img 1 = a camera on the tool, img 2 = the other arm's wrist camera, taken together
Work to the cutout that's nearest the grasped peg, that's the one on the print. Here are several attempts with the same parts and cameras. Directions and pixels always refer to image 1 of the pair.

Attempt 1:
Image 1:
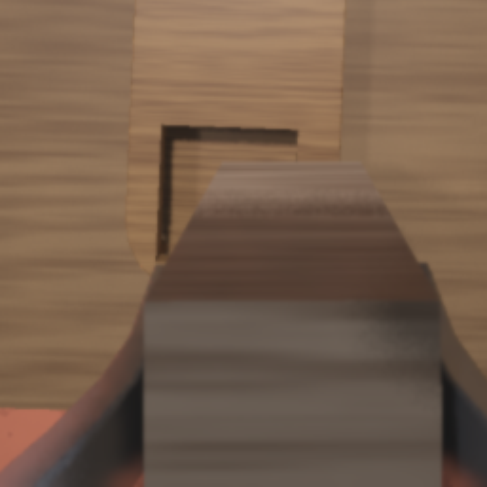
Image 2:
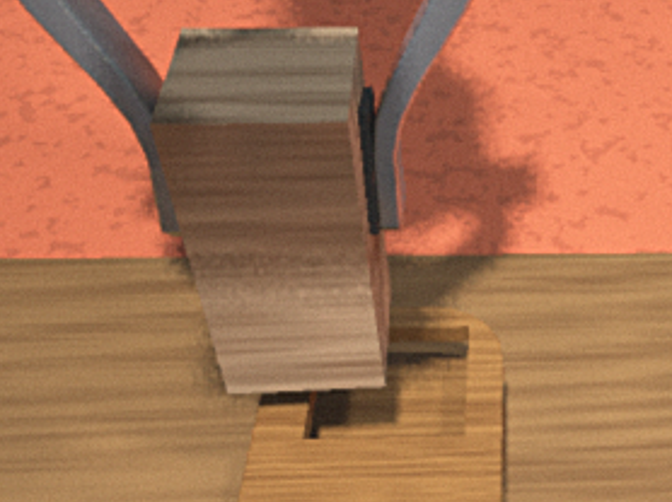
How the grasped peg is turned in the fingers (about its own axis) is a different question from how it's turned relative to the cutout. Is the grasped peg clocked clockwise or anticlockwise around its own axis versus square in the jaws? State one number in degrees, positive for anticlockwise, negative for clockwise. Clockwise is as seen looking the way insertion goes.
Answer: 0
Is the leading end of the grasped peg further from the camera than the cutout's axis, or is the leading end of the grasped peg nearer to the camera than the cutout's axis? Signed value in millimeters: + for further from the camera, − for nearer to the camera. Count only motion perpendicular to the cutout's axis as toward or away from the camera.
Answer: 2.9
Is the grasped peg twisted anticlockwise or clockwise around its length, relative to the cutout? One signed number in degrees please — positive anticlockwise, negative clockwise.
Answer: 2
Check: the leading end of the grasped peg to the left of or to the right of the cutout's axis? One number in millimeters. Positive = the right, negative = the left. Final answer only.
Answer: 18.4
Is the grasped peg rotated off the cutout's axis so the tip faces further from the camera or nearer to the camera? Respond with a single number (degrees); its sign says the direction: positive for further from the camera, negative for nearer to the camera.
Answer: 0
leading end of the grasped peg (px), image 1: (291, 231)
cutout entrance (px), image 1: (227, 195)

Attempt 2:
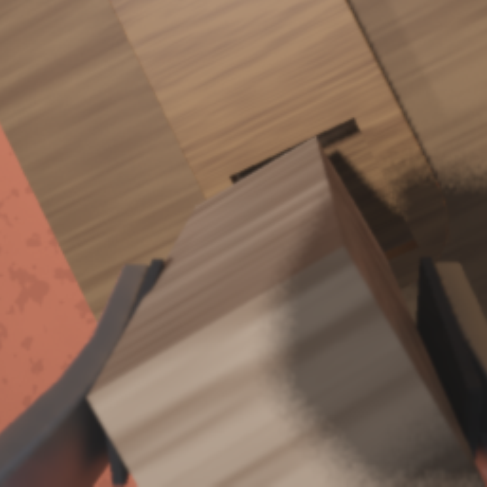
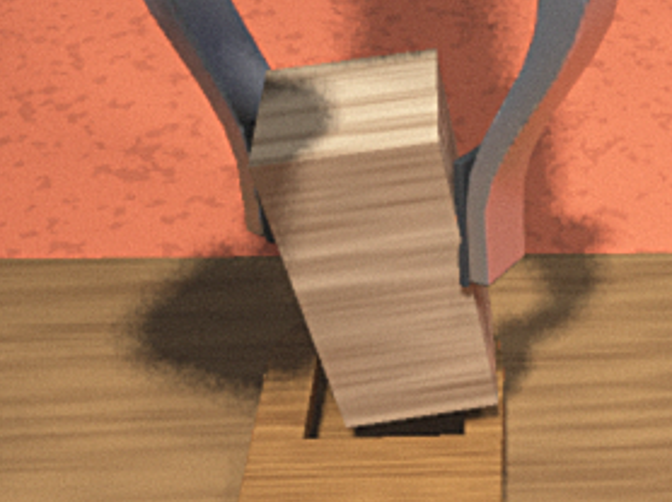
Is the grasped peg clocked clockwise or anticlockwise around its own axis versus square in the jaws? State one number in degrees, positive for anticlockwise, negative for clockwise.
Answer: 30
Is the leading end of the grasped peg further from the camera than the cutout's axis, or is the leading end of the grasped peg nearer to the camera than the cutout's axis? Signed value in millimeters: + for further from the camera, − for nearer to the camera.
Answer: 4.9
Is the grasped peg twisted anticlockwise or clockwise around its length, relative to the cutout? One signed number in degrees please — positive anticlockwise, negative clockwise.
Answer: 4
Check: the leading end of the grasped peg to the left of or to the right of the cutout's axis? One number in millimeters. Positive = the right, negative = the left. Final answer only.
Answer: -6.5
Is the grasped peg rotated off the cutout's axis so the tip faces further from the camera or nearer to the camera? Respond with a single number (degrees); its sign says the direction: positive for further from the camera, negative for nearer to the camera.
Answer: 4
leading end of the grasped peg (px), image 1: (290, 231)
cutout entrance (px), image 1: (321, 211)

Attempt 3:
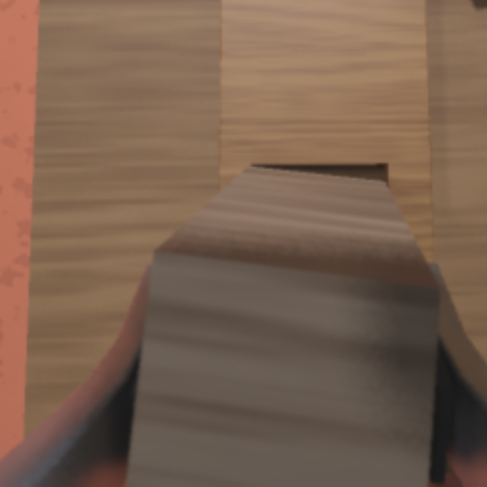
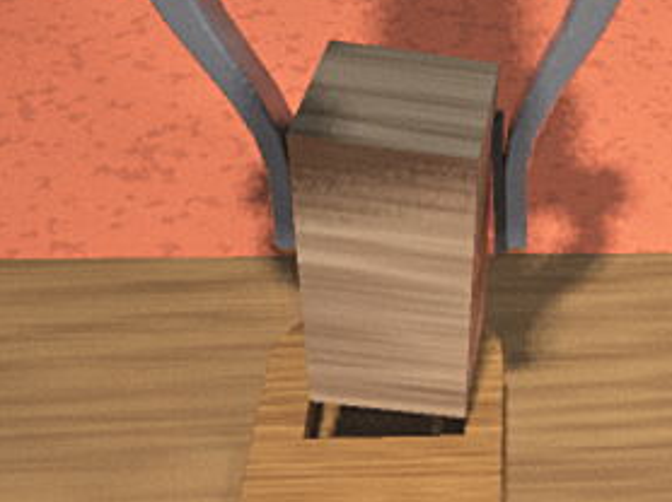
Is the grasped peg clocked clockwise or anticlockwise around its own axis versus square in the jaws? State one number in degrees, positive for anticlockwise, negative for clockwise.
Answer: -6
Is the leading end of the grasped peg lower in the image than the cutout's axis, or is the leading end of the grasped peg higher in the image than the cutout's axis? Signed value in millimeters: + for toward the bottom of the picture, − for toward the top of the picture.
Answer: 0.3
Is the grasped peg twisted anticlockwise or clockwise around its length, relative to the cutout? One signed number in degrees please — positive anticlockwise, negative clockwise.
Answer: -6
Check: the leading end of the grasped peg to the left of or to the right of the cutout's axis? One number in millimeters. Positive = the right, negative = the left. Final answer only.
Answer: -3.3
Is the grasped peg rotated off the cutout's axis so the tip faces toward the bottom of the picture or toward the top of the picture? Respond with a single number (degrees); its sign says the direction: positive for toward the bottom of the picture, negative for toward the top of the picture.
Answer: 0
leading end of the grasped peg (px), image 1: (309, 244)
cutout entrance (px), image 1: (320, 234)
